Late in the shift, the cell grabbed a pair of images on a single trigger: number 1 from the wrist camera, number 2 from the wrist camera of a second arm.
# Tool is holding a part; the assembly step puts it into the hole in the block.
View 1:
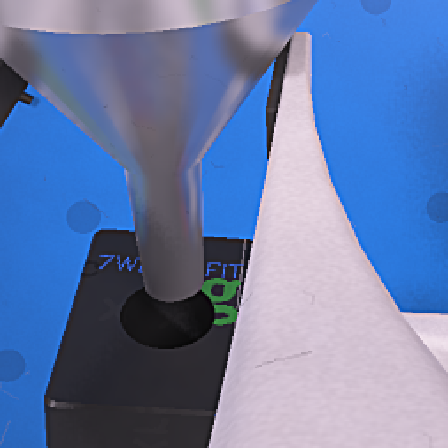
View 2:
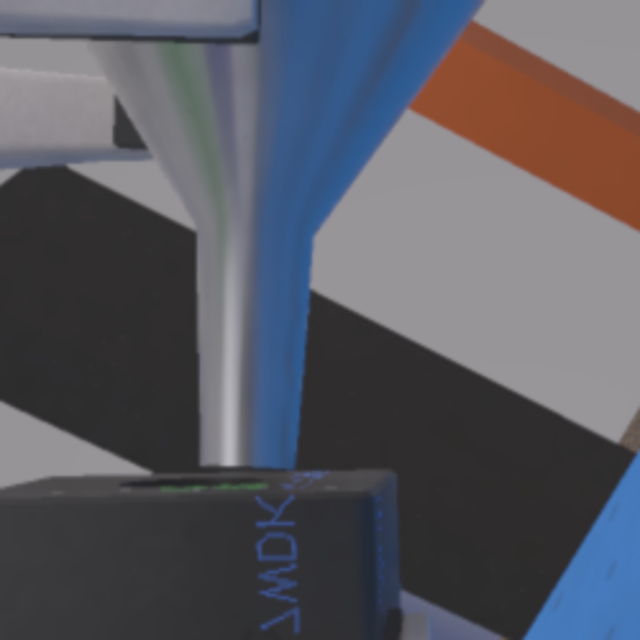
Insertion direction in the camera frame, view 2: [0.02, 0.98, 0.18]

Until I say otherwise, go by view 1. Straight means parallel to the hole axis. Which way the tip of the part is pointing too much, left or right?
It points too much to the right.

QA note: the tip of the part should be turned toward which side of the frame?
Left
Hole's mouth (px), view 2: [192, 482]
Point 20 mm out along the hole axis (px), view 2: [182, 295]
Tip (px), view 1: [174, 282]

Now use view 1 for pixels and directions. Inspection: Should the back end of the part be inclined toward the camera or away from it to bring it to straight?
The back end should be inclined 4° toward the camera.

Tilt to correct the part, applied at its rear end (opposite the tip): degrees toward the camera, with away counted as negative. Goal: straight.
4°
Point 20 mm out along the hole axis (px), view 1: [171, 221]
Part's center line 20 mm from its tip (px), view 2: [254, 282]
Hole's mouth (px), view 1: [168, 314]
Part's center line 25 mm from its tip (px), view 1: [162, 160]
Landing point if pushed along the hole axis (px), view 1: [174, 288]
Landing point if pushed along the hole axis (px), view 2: [249, 481]

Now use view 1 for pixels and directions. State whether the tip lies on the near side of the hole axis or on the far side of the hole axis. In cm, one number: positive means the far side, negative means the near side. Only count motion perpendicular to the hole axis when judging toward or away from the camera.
0.62

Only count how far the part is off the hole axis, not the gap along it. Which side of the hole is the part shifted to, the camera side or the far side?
The far side, 6.2 mm.
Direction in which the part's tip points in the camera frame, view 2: [-0.04, 1.00, 0.07]
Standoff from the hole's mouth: 0.14 cm
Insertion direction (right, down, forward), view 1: [-0.12, 0.86, 0.50]
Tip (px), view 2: [248, 468]

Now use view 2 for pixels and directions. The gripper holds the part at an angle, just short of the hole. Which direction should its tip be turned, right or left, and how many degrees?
Right, 5 degrees

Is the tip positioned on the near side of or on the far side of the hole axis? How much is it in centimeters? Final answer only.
Near side, 0.13 cm
